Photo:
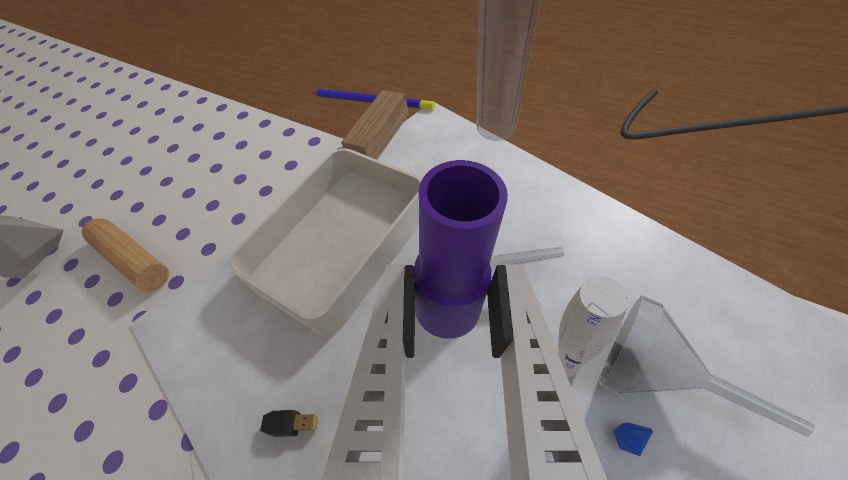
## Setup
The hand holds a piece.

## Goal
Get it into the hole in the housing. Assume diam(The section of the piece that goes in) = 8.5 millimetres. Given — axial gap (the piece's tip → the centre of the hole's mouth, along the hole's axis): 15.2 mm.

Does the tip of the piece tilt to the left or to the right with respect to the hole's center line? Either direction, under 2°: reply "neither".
right
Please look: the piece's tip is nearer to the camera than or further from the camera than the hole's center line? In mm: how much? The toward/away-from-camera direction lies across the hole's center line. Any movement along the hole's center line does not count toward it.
2.8 mm further
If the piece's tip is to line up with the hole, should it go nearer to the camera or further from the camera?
nearer
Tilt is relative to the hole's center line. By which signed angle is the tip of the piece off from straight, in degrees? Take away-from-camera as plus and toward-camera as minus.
+6°
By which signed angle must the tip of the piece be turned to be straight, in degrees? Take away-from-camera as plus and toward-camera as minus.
-6°
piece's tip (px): [496, 125]
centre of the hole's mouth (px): [463, 192]
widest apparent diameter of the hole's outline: 73 px
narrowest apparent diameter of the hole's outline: 55 px
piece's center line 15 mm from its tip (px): [504, 47]
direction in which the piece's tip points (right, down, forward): [0.08, 0.47, 0.88]
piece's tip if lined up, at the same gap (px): [470, 133]
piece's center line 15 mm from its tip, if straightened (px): [513, 41]
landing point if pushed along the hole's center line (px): [484, 184]
